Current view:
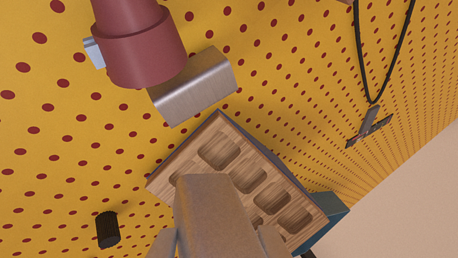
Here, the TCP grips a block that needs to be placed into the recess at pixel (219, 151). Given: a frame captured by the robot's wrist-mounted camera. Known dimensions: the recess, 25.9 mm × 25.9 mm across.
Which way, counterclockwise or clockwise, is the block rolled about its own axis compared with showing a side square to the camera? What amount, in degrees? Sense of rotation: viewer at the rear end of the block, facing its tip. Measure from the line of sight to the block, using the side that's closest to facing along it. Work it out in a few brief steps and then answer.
Across its tip, its midline runs from (174, 196) to (226, 193)
Square to the camera, that would run from (175, 203) to (227, 186)
So it's rolled about 21° clockwise
Answer: Clockwise, 21 degrees
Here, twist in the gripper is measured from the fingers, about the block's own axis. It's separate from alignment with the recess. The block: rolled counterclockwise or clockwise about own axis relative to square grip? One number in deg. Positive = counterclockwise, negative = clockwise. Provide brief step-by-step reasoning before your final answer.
Across its tip, its midline runs from (174, 196) to (226, 193)
Square in the fingers, that would run from (174, 200) to (227, 189)
So it's rolled about 12° clockwise
Answer: -12
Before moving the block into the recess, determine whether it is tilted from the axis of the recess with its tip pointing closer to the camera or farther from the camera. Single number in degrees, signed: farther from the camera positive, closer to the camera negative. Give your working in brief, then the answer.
If it were straight, the block would be seen about 34° from end-on
It's seen about 45° from end-on
Its rear end leans 45 - 34 = 11° farther from the camera, so its tip points closer to the camera
Answer: -11
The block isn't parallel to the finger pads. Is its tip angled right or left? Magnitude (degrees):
Left, 14 degrees
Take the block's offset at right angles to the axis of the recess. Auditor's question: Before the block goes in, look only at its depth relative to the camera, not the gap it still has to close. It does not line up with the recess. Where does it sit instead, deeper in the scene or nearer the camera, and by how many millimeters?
Nearer the camera, 10.8 mm
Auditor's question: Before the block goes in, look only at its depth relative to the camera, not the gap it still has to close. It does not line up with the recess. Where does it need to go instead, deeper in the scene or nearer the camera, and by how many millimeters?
Deeper in the scene, 10.8 mm
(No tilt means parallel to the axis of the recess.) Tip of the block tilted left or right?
Left
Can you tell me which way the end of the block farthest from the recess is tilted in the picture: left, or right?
Right
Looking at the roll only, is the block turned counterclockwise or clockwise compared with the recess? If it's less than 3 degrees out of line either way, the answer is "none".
Counterclockwise
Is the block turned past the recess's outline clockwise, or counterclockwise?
counterclockwise
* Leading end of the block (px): (201, 194)
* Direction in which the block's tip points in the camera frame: [-0.29, -0.48, 0.83]
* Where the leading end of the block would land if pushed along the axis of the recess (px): (200, 140)
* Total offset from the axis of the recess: 16.5 mm
